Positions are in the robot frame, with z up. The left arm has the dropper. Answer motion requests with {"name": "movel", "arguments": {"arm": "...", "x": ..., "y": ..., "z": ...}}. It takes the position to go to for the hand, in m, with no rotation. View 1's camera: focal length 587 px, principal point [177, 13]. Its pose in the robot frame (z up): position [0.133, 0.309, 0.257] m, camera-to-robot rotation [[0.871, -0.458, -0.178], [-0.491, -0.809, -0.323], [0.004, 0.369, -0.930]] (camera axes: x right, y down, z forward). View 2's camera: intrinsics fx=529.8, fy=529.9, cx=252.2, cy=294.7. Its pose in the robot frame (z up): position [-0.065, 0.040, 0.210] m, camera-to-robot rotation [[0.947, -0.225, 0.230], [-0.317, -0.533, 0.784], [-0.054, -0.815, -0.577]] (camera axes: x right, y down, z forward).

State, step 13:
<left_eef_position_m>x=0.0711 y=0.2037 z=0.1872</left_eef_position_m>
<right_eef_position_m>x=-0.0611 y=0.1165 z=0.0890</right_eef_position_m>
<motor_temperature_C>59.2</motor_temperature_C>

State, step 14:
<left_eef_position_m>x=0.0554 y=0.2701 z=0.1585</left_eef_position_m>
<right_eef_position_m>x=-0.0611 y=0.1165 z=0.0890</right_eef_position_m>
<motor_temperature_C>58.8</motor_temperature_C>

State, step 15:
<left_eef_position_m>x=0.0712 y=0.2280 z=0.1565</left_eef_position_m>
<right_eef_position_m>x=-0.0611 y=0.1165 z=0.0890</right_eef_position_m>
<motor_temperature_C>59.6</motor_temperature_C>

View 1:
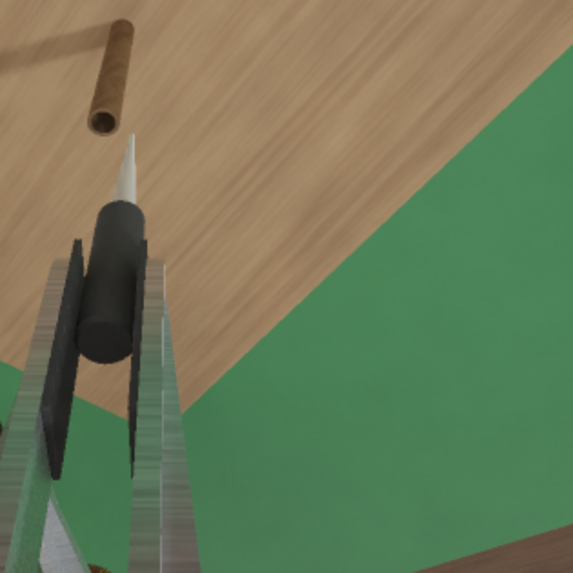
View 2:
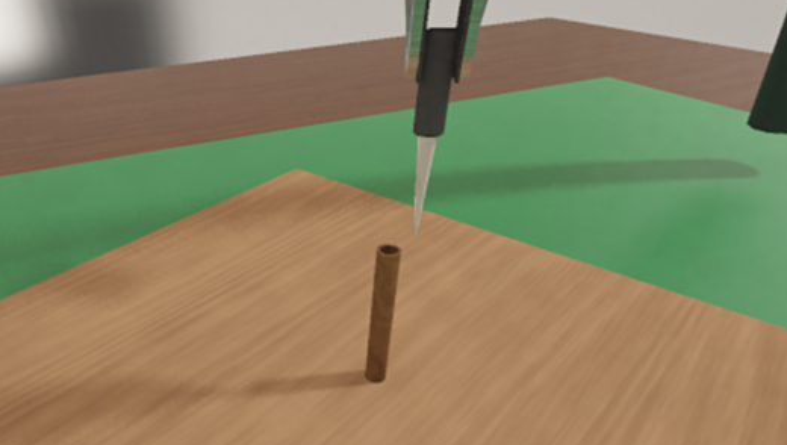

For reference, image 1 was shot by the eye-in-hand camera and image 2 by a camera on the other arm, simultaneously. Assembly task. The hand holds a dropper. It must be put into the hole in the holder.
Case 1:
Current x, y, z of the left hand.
x=0.0712 y=0.2280 z=0.1565
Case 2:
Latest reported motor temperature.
59.6 C
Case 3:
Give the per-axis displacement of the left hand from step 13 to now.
x=0.0001 y=0.0243 z=-0.0307
